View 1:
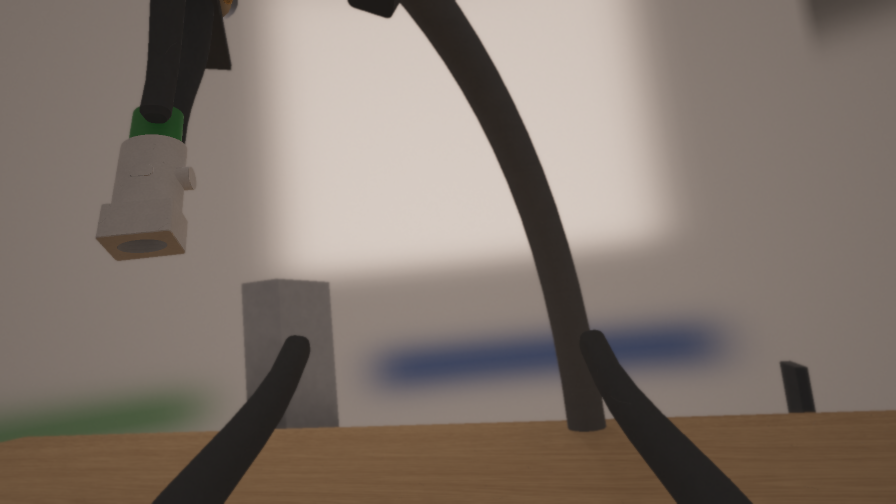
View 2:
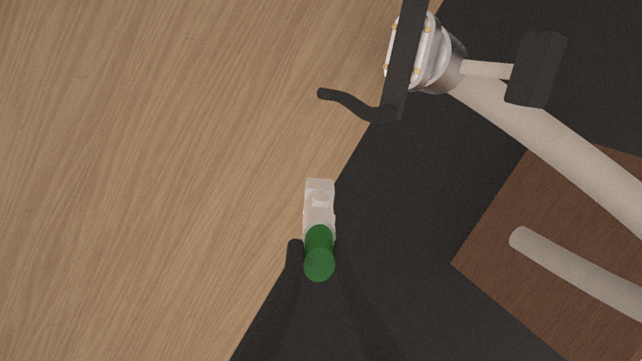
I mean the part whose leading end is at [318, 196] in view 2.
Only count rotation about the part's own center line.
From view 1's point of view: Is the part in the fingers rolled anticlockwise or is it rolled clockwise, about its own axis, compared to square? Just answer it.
anticlockwise
